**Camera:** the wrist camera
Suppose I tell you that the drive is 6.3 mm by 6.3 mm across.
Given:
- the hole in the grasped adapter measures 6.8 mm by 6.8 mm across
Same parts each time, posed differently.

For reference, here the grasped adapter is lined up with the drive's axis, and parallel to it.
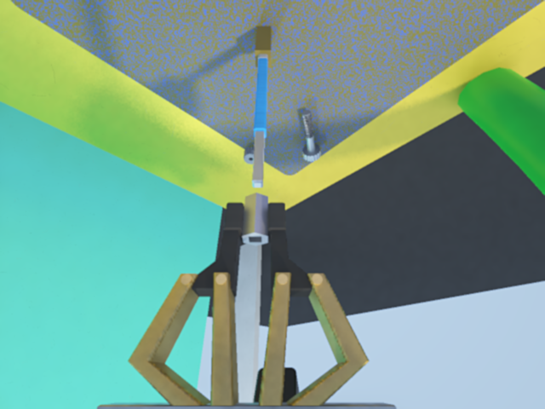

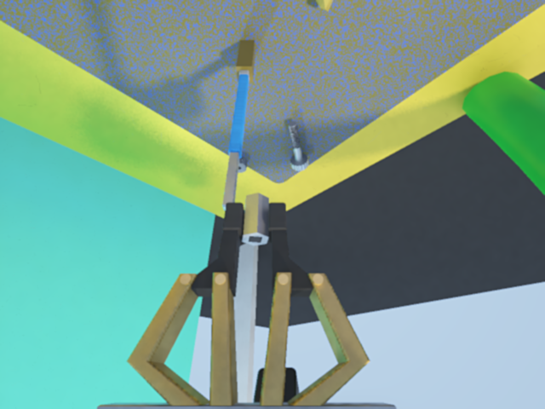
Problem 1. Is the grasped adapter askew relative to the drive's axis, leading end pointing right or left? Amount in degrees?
0 degrees
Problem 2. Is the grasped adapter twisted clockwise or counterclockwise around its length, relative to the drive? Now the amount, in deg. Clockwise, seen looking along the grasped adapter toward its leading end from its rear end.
clockwise, 10 degrees
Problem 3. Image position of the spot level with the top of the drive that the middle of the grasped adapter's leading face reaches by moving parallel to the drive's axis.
(256, 199)
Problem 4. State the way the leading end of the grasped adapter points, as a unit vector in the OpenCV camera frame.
[0.00, -0.82, 0.58]
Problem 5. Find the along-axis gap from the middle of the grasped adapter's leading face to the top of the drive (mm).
0.1 mm

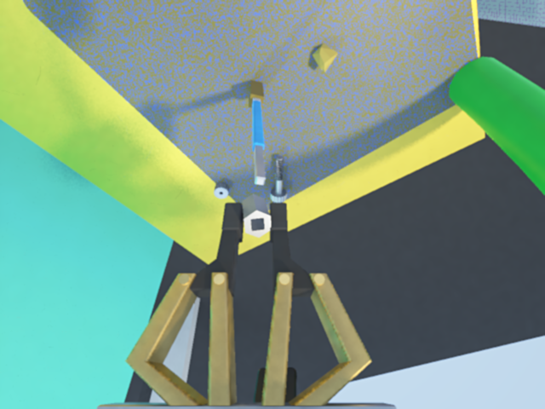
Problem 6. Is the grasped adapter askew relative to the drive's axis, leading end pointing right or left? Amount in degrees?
left, 5 degrees
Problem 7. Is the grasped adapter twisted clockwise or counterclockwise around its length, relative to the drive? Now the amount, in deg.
counterclockwise, 15 degrees
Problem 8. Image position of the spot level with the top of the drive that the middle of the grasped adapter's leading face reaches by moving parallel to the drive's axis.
(253, 178)
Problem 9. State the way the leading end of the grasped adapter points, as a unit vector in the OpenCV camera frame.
[-0.15, -0.36, 0.92]
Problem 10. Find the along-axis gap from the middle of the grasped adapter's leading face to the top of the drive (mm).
28.0 mm

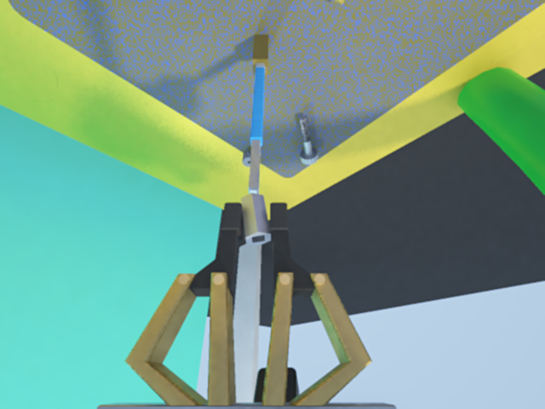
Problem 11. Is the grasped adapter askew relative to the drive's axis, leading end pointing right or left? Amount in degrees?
left, 10 degrees
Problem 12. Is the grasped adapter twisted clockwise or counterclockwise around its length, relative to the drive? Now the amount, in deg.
0 degrees
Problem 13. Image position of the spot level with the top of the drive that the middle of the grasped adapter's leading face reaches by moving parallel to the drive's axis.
(253, 183)
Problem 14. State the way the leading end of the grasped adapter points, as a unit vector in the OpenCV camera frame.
[-0.17, -0.81, 0.57]
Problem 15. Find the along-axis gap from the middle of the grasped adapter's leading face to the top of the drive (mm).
12.2 mm

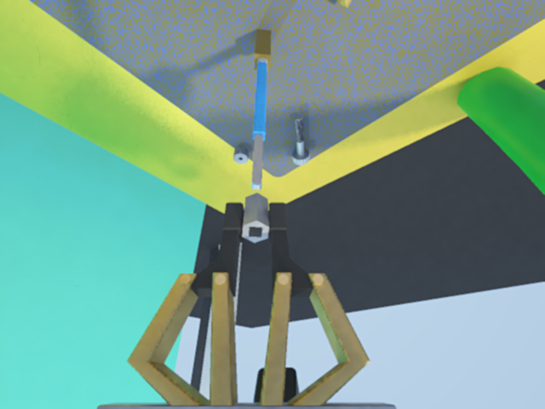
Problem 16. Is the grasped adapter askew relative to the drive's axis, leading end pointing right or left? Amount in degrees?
left, 1 degree
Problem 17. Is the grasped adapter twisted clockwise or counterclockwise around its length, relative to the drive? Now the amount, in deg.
clockwise, 2 degrees
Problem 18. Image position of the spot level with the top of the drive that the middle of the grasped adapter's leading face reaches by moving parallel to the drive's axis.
(257, 185)
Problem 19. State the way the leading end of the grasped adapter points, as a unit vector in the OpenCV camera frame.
[-0.04, -0.58, 0.81]
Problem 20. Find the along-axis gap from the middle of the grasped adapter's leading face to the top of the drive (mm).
13.3 mm

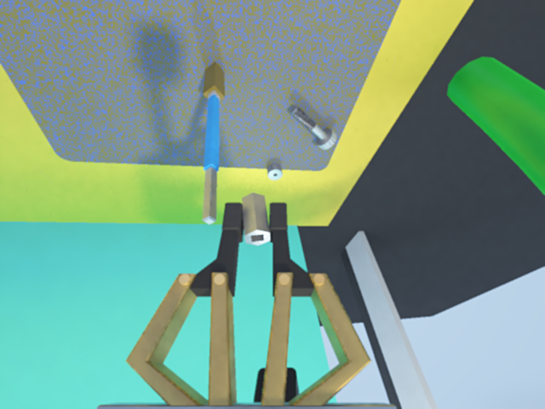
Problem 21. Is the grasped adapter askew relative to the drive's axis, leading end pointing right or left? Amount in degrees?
0 degrees
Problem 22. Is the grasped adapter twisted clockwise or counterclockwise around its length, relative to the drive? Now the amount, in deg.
clockwise, 32 degrees
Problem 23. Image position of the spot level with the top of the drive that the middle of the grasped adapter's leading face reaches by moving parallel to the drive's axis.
(253, 198)
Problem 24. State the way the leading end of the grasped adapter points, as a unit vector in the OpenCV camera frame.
[-0.13, -0.77, 0.62]
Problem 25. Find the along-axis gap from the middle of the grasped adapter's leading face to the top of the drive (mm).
1.4 mm

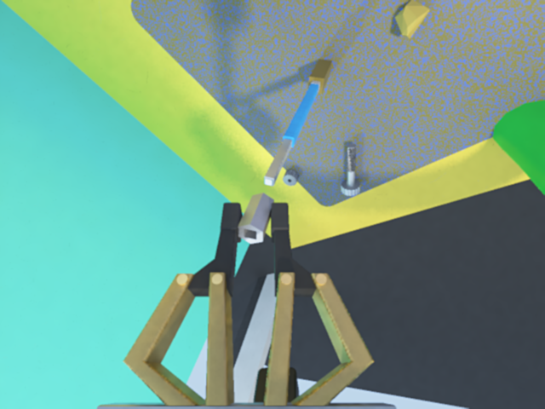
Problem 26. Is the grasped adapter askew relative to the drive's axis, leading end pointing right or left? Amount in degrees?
left, 2 degrees
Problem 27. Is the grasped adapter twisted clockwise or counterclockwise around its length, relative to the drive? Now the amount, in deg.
0 degrees
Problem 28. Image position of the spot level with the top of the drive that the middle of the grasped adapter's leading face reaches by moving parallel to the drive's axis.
(271, 183)
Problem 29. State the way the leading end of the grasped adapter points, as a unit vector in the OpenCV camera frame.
[0.23, -0.65, 0.72]
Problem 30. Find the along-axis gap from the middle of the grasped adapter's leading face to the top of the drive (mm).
16.8 mm

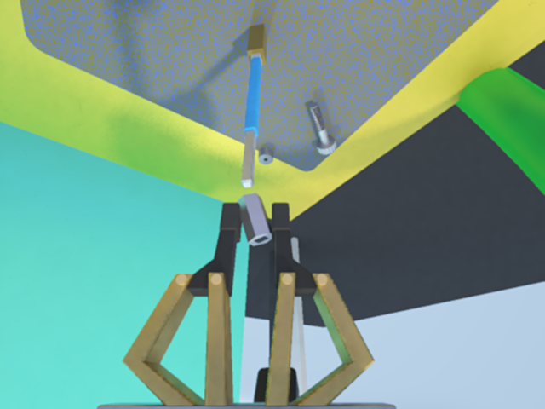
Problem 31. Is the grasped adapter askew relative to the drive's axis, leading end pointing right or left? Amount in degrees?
left, 19 degrees
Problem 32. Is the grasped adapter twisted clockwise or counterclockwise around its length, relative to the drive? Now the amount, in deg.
counterclockwise, 12 degrees
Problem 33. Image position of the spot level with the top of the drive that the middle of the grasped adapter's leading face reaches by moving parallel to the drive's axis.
(249, 185)
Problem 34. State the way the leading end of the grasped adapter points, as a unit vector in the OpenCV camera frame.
[-0.31, -0.84, 0.45]
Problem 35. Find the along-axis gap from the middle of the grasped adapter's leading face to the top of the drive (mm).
10.7 mm
